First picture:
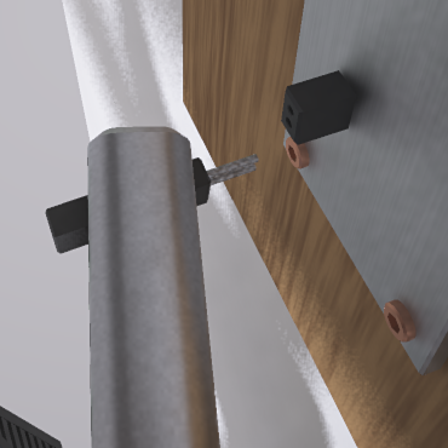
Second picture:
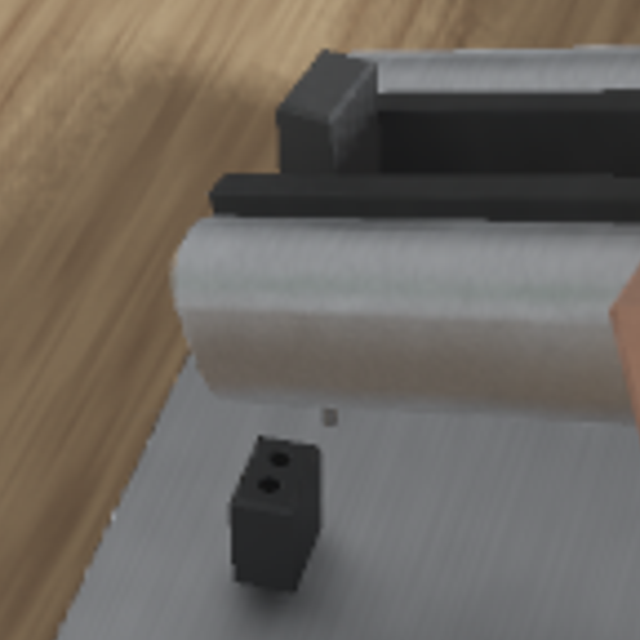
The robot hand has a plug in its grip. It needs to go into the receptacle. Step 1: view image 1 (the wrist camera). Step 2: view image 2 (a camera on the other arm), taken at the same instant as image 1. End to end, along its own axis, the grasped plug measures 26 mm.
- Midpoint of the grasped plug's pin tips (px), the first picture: (255, 162)
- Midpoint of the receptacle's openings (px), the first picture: (289, 116)
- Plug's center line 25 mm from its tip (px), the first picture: (60, 229)
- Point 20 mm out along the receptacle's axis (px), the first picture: (141, 163)
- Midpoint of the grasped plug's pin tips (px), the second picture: (338, 408)
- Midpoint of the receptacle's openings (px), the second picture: (275, 471)
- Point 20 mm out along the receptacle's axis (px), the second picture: (264, 234)
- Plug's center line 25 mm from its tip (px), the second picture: (327, 97)
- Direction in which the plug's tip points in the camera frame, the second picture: [0.07, 0.66, 0.75]
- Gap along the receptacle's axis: 6.8 mm
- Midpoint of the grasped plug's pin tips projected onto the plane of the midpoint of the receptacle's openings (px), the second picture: (340, 485)
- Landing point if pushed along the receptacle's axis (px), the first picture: (306, 145)

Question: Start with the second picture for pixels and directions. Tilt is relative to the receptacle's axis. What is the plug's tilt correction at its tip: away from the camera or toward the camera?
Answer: The tip needs 2° toward the camera.

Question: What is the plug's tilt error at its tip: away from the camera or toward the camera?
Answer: The tip is off by 2° away from the camera.

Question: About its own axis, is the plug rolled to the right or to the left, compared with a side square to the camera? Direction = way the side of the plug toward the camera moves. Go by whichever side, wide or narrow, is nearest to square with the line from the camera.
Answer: Left

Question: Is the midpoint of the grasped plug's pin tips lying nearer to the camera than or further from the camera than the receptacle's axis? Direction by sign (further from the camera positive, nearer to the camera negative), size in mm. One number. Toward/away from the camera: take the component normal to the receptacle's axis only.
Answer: -1.6

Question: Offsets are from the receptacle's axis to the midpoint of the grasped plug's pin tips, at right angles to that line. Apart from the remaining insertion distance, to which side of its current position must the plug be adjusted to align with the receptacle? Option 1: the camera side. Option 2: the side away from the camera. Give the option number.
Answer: 2

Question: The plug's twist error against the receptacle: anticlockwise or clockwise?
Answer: The twist error is clockwise.

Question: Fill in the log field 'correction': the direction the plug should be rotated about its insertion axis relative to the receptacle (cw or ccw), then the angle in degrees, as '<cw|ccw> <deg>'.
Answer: ccw 10
